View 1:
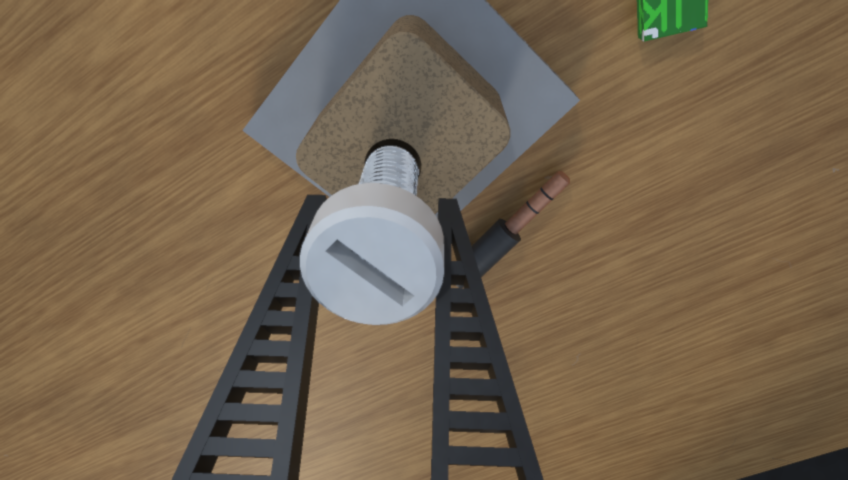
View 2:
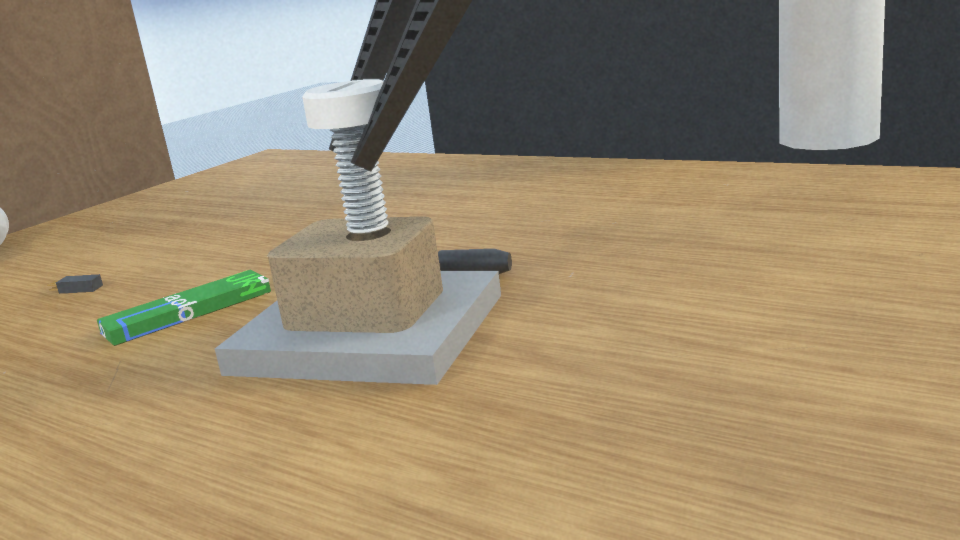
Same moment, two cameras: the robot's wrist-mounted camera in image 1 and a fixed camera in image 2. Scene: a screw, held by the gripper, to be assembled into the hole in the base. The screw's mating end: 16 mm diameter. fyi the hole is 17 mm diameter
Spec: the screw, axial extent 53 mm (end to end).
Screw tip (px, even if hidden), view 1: [391, 170]
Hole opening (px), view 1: [392, 165]
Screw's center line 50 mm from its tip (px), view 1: [372, 266]
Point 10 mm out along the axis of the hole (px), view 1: [390, 180]
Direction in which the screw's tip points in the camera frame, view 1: [0.03, -0.52, 0.85]
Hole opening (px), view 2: [368, 233]
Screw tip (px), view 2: [368, 227]
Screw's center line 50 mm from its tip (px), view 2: [345, 93]
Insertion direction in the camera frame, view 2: [0.12, 0.93, 0.34]
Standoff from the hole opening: 2.5 mm
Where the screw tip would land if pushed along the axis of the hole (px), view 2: [369, 233]
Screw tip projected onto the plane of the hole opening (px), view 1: [392, 166]

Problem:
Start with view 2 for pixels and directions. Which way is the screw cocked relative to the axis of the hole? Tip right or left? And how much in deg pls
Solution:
Left, 0.3°

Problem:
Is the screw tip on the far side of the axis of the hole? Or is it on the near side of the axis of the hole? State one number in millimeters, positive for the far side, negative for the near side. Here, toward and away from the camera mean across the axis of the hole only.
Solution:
-0.1

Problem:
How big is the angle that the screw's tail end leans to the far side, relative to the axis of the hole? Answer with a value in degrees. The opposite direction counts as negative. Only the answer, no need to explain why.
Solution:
0.1
